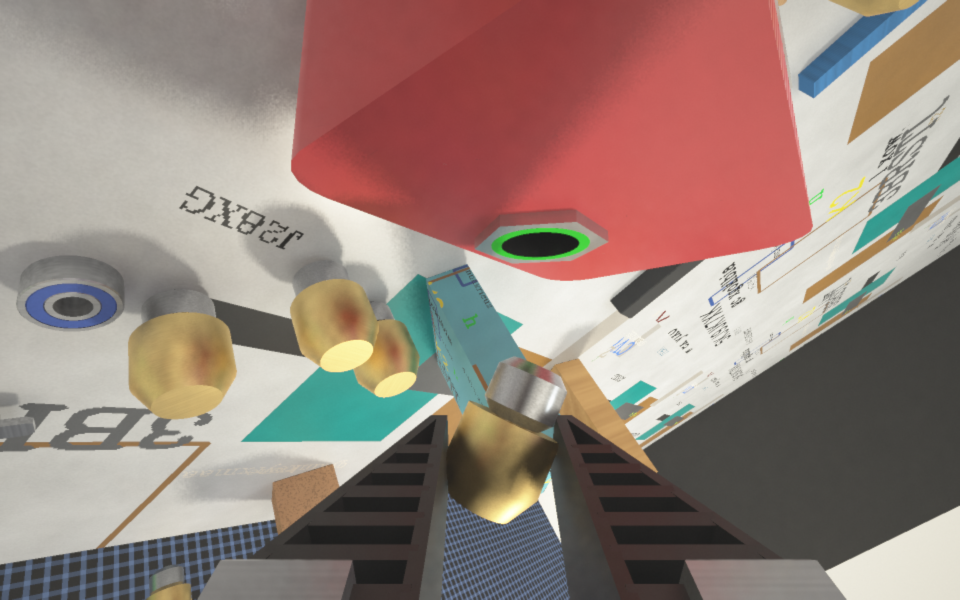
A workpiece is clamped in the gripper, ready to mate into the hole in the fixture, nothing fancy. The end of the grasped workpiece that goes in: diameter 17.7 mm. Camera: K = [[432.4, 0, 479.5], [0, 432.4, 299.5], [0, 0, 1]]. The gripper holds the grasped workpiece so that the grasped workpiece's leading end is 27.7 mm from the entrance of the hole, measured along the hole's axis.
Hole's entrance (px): (539, 245)
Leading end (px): (536, 367)
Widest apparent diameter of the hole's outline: 78 px
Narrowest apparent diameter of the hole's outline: 25 px
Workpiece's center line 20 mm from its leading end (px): (503, 445)
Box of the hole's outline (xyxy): [501, 231, 579, 257]
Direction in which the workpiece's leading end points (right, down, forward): [0.41, -0.90, 0.16]
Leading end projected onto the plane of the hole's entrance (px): (534, 257)

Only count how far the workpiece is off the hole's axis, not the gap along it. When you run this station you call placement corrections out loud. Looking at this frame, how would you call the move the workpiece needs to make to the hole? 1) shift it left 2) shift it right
2

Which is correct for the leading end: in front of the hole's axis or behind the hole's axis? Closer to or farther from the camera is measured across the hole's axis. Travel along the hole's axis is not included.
Behind

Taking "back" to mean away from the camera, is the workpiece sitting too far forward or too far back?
too far back

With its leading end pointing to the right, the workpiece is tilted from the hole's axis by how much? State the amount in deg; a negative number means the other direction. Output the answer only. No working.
24

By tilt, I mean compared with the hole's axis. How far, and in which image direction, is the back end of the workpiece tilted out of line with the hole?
24° to the left
